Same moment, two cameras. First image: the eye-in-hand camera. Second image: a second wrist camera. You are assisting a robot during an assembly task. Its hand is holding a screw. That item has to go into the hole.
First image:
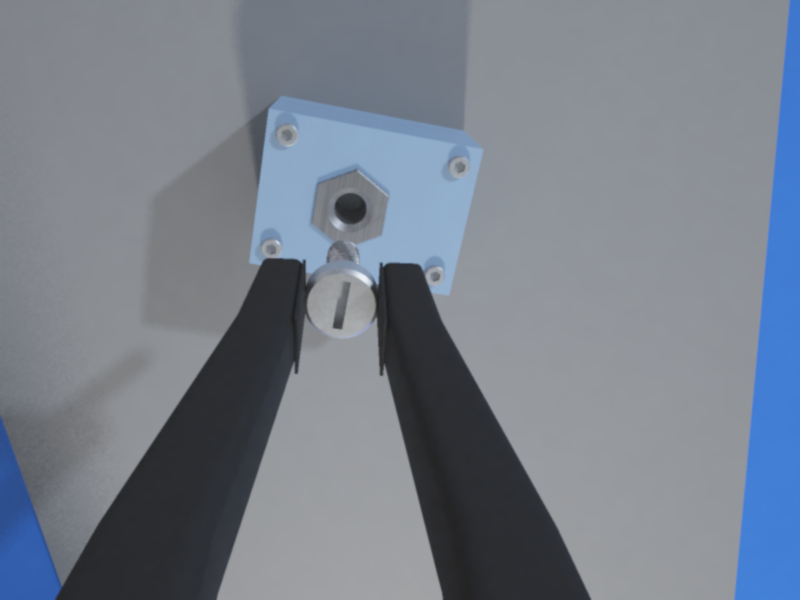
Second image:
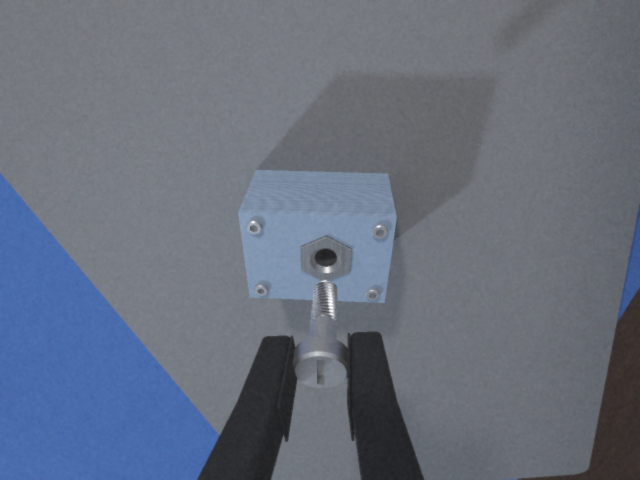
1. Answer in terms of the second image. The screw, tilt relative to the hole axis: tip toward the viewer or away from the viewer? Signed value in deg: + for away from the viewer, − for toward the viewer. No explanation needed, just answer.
0
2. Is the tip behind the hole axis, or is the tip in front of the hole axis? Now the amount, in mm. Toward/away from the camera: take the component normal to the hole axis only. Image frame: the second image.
In front, 6 mm
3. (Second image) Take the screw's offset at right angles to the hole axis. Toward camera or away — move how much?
6 mm away from the camera.
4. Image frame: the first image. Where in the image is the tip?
[343, 254]
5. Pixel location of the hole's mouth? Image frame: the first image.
[350, 210]
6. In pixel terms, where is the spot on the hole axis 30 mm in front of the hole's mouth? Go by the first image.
[350, 242]
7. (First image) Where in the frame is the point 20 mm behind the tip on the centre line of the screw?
[342, 283]
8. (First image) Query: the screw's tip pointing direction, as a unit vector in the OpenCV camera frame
[-0.06, -0.37, 0.93]
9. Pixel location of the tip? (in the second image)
[325, 288]
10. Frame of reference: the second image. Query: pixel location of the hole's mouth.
[325, 260]
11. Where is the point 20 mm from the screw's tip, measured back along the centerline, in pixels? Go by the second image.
[322, 335]
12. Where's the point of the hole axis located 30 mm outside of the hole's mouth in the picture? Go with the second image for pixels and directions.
[322, 319]
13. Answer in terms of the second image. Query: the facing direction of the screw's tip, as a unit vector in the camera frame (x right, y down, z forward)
[0.05, -0.58, 0.81]
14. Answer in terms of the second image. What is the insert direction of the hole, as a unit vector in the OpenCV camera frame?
[0.05, -0.58, 0.81]
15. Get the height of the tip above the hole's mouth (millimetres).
22 mm
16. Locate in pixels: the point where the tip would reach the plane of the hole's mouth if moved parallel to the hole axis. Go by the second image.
[328, 248]
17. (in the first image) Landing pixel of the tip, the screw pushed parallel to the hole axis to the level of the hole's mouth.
[344, 230]
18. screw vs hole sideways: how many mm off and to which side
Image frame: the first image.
2 mm, left
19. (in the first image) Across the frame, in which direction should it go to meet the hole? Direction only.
right
